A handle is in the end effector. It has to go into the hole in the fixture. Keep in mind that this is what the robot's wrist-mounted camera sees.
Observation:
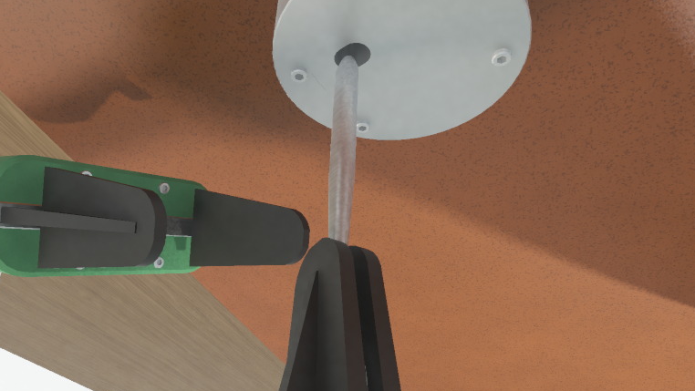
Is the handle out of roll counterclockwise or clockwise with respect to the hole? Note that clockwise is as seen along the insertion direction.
counterclockwise
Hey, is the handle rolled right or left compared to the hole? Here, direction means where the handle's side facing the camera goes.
left
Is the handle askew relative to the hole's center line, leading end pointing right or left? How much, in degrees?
0°
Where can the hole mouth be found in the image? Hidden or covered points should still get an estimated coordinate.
(352, 56)
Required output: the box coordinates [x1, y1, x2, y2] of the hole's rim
[334, 42, 370, 69]
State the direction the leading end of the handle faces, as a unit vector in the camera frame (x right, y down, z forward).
[0.07, -0.90, 0.42]
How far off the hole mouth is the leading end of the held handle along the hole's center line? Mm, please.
2 mm
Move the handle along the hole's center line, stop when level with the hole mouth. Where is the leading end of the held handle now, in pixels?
(347, 55)
